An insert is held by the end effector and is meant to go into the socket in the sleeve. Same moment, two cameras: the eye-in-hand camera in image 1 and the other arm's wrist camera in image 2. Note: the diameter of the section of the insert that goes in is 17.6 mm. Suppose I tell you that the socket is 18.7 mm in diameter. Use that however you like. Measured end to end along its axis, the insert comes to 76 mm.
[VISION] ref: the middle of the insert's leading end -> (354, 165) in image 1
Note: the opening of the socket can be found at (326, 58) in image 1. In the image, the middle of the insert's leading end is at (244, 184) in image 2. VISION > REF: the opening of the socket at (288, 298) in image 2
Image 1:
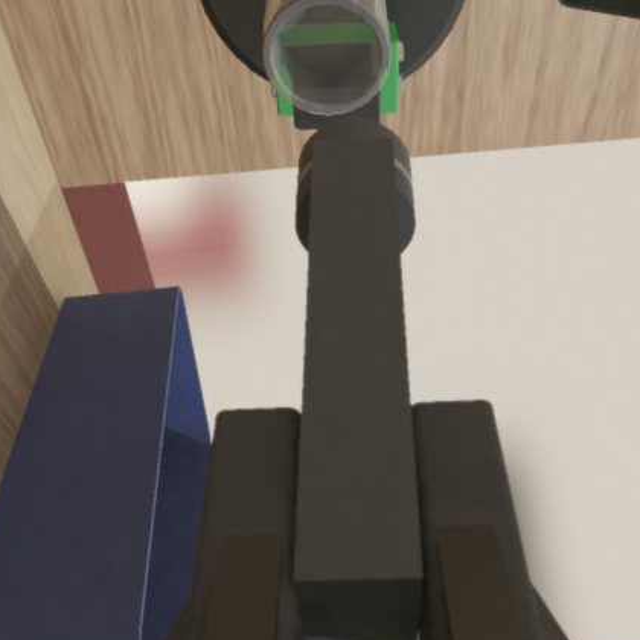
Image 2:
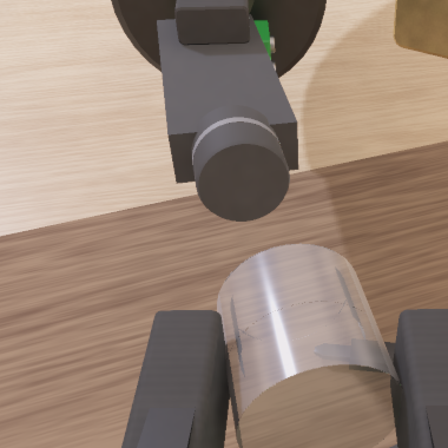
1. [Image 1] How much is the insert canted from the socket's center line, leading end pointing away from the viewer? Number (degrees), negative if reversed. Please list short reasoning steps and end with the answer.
If it were straight, the insert would be seen about 35° from end-on
It's seen about 35° from end-on
Its tail end leans 35 - 35 = 0°
So: 0
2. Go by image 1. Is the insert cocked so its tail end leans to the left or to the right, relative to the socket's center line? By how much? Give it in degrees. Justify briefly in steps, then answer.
Leading end at (354, 165)
50 mm back along its center line: (357, 419)
If it were straight, that would be at (367, 419)
The difference has a component of 9.1 px to the left
At about 8.56 px/mm, that's 9.1 / 8.56 = 1.1 mm
Its tail end leans asin(1.1 / 50) = 1° that way, so its leading end points to the right
So: 1° left
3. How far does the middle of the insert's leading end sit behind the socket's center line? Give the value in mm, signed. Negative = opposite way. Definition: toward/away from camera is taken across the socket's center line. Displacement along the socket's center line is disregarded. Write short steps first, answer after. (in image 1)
Image 1: leading end at (354, 165), socket at (326, 58)
Image 2: leading end at (244, 184), socket at (288, 298)
Let g be the gap along the axis, d the offset away from image 1's camera, and s the offset to the right in image 1
s ≈ 4.1 mm
In image 1 it looks 15.6 mm out along the axis: 0.47 g + 0.88 d - 0.02 s = 15.6
In image 2 it looks 22.7 mm out along the axis: 0.71 g + 0.11 d + 0.7 s = 22.7
Solving: g = 27.4 mm, d = 3.2 mm
So: 3.2
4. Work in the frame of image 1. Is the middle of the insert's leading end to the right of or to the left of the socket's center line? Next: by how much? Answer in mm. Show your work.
Leading end at (354, 165), socket at (326, 58)
Gap along the axis ≈ 27.6 mm
Pushed straight in, it lands at (350, 74)
Its miss has a component of 23.0 px to the right
Scale that way ≈ 5.61 px/mm
Offset = 23.0 / 5.61 = 4.1 mm
So: 4.1 mm right
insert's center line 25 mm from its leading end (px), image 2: (228, 122)
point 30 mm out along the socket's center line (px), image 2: (259, 193)
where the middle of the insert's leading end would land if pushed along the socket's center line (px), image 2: (268, 282)
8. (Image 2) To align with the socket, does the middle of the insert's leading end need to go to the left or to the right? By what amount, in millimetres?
2.4 mm right
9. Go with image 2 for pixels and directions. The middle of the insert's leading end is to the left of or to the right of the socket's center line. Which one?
left
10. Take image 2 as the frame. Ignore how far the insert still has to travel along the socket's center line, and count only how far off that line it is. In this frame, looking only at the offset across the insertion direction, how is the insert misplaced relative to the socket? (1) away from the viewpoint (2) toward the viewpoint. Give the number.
2
